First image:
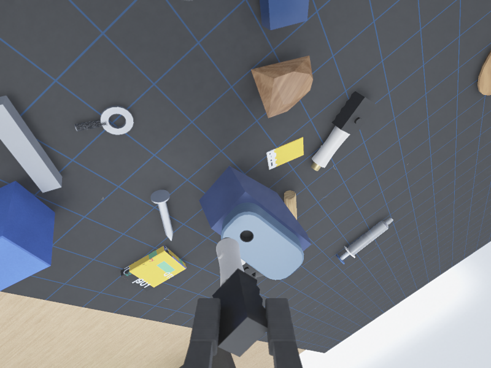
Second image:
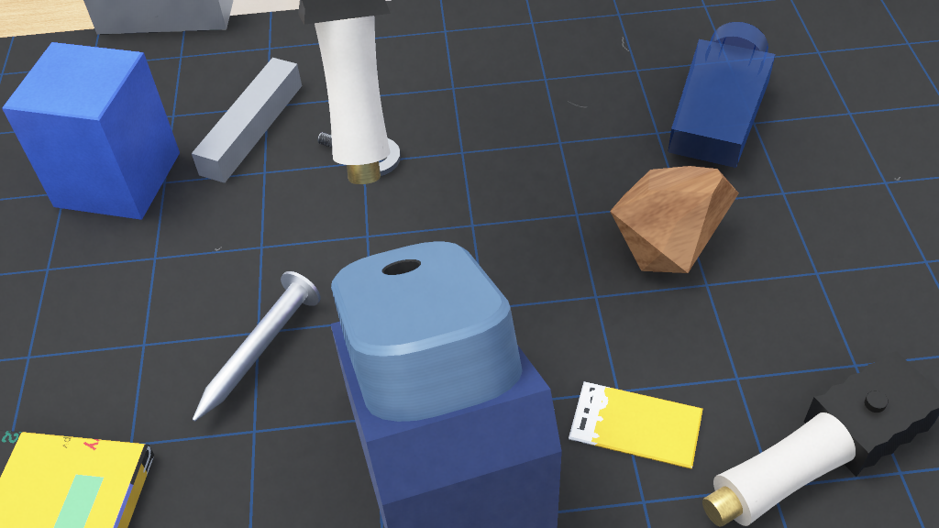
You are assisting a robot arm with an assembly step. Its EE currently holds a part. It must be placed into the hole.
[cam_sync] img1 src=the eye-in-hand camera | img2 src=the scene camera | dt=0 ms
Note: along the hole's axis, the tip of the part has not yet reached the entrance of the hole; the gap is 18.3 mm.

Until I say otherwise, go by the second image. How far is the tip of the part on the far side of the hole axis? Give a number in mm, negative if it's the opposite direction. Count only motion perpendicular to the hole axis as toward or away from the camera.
+13.0
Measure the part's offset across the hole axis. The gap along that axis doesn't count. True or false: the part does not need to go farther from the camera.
True
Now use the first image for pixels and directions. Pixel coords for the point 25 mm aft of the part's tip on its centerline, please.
(231, 270)
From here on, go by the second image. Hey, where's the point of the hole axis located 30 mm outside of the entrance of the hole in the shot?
(372, 137)
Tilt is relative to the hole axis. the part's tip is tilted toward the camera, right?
no
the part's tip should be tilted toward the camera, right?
yes
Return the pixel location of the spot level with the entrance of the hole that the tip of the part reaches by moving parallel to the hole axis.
(381, 252)
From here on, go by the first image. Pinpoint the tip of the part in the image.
(226, 242)
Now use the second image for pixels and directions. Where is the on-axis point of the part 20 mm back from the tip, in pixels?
(353, 93)
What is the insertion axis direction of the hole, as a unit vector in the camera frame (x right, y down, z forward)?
[0.19, 0.92, 0.35]
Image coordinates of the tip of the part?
(364, 178)
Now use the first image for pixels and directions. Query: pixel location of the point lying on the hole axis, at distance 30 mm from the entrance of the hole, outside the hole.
(247, 265)
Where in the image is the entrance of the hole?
(246, 236)
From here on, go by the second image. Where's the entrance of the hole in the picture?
(401, 267)
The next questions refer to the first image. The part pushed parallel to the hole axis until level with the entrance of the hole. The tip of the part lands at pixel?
(228, 226)
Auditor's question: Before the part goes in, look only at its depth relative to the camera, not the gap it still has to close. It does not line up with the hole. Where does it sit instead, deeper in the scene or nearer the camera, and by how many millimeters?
Nearer the camera, 6.4 mm
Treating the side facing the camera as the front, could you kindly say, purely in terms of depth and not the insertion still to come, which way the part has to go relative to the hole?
Toward the back
